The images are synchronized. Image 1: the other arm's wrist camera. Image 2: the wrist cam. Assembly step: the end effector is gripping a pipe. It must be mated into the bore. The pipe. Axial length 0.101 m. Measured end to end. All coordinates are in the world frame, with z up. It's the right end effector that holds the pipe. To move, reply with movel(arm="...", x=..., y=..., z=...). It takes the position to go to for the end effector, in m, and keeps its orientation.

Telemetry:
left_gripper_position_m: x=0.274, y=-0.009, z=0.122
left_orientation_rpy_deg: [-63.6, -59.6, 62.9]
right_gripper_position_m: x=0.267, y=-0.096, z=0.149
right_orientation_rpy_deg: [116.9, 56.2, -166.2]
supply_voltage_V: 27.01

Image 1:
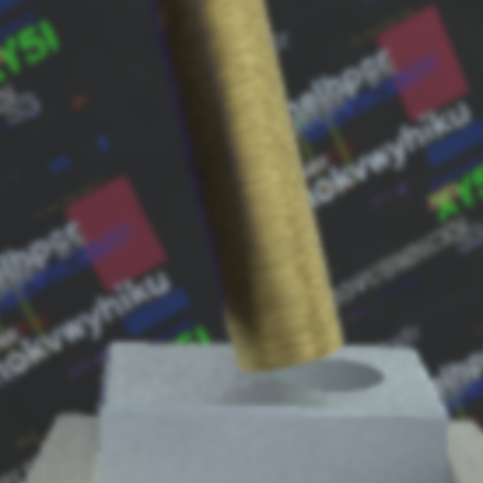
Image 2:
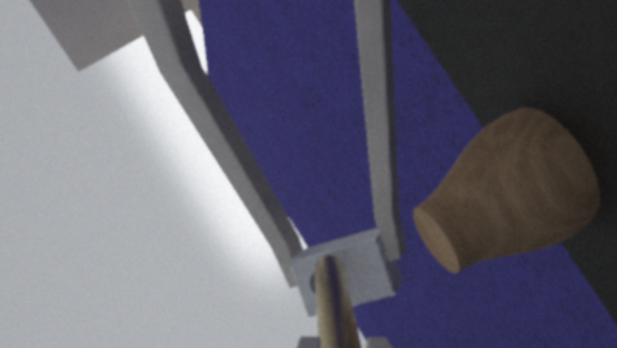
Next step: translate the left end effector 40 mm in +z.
movel(arm="left", x=0.274, y=-0.009, z=0.162)
